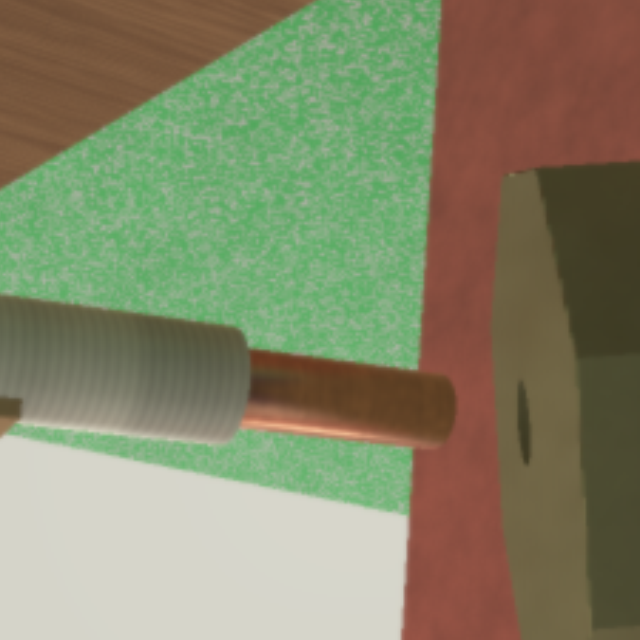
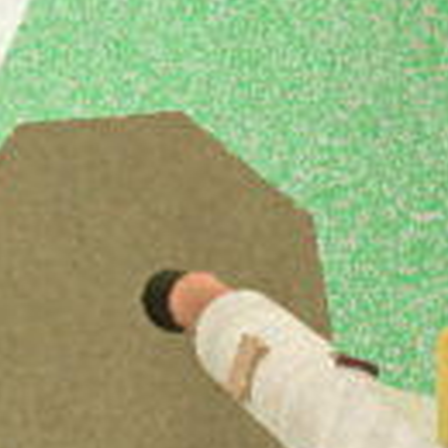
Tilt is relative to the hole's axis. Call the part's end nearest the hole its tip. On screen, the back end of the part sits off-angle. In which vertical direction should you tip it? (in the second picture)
Up
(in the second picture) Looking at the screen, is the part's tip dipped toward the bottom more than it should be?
No
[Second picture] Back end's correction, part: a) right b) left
a
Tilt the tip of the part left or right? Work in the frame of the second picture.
Left
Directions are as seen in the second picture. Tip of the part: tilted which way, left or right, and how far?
2.9° to the right
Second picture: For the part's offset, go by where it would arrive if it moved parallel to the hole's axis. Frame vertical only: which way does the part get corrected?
Toward the top
